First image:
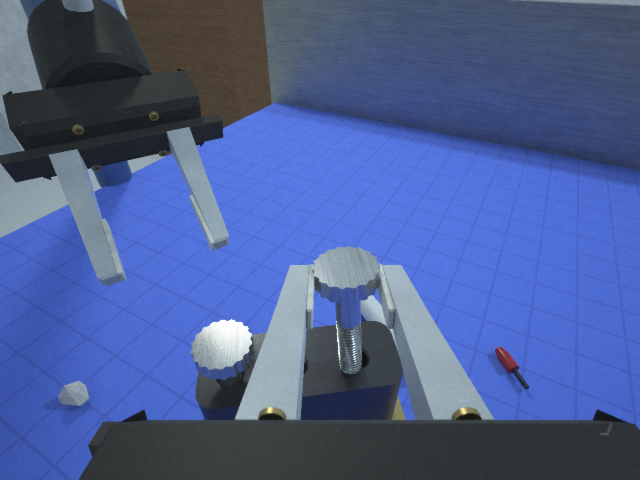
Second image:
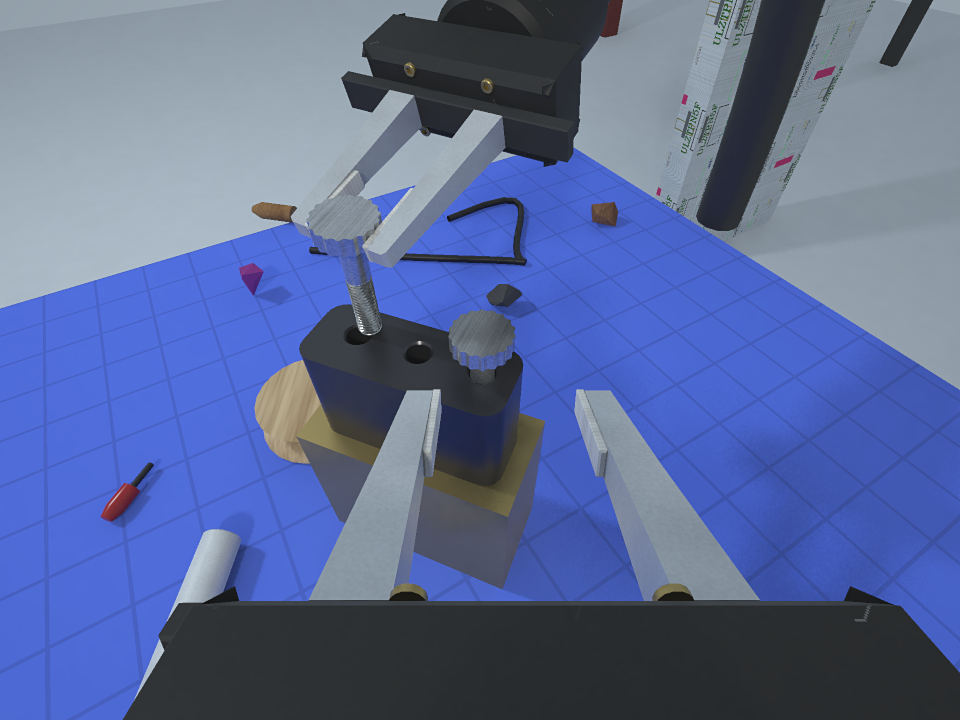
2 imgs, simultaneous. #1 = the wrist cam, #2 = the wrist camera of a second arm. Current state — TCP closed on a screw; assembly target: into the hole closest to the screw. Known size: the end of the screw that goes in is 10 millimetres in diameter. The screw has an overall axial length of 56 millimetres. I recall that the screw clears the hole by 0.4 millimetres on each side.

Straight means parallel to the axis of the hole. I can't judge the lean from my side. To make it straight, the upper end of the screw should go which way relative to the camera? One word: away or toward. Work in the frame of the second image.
away

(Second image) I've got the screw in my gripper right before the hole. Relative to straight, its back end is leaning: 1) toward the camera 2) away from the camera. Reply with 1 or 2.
1

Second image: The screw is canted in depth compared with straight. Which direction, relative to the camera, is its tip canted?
Away from the camera

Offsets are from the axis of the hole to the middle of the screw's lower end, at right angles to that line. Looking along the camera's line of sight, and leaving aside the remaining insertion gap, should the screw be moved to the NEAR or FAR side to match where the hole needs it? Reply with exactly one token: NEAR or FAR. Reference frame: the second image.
NEAR

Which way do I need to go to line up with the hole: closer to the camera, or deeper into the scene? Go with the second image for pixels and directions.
Closer to the camera.

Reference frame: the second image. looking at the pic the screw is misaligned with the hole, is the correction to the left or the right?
to the left

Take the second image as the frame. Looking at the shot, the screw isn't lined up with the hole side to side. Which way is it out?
Right
